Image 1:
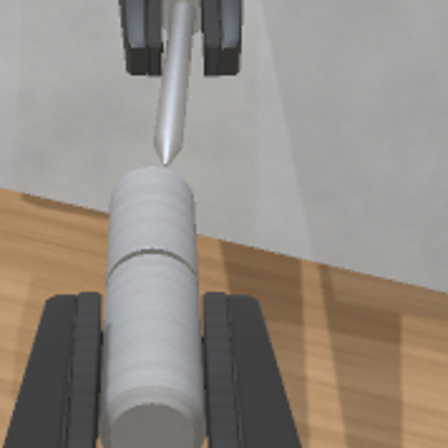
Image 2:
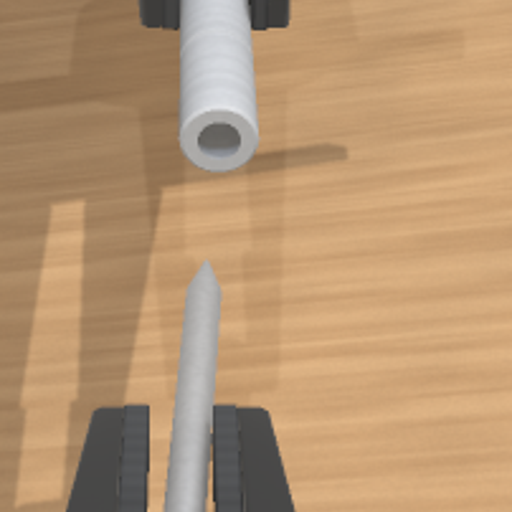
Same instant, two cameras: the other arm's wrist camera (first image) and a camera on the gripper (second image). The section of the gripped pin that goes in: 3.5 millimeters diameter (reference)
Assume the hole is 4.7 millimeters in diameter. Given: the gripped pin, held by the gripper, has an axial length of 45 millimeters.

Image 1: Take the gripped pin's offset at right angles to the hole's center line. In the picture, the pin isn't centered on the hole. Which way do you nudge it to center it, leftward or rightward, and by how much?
Leftward, 1 mm
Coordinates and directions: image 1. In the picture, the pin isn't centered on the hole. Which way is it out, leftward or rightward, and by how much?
Rightward, 1 mm
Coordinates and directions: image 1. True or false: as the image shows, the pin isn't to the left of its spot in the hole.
True
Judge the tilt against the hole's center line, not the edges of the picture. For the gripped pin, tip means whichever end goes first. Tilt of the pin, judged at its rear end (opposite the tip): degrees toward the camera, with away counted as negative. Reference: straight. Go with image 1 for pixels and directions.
2°
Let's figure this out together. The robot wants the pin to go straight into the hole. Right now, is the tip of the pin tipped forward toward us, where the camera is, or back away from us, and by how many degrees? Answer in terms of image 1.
Back away from us, 2 degrees.
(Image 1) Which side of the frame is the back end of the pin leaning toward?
Right
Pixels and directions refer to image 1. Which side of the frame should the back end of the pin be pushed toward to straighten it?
Left
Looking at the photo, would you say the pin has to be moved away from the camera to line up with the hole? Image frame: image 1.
No
